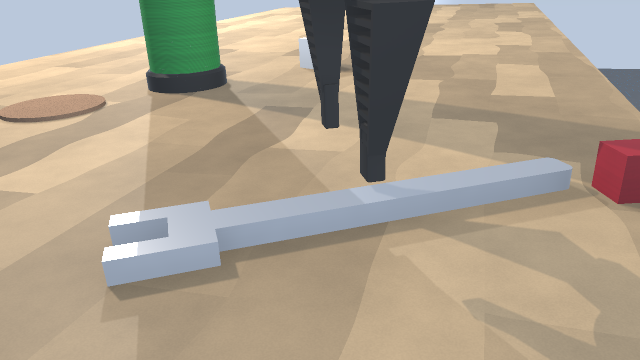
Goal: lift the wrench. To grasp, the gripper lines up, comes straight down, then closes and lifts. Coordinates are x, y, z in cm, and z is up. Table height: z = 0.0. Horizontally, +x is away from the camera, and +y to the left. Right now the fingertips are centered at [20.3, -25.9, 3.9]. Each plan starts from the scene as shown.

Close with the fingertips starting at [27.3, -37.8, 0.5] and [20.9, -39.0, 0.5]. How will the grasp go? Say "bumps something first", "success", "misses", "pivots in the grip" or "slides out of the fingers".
slides out of the fingers

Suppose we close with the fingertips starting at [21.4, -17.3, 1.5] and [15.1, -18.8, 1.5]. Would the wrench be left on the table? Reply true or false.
true

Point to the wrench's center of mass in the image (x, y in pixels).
[341, 209]

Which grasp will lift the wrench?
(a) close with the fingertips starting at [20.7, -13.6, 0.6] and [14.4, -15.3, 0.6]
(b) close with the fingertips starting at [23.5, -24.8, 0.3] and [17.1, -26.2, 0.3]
(b)

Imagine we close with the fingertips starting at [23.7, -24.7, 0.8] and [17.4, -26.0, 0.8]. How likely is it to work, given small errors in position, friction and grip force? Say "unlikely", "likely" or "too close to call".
likely

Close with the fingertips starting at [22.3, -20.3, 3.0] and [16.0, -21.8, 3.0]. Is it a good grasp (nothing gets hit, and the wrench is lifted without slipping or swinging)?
No.

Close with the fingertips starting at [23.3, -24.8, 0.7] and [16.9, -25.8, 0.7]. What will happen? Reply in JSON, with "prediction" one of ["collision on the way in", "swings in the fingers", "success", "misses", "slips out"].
{"prediction": "success"}

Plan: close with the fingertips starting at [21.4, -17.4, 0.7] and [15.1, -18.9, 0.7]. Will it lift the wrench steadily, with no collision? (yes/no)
no

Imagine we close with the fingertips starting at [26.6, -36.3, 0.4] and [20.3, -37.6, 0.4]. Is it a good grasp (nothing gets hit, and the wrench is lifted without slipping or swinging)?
No

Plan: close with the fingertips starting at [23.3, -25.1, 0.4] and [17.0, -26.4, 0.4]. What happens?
It's held firmly, and lifts cleanly.

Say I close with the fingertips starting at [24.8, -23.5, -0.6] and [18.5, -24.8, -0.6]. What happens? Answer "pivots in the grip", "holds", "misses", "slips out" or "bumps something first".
bumps something first

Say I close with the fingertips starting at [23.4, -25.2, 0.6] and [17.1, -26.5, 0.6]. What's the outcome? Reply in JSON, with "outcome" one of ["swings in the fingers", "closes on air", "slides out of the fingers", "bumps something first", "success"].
{"outcome": "success"}
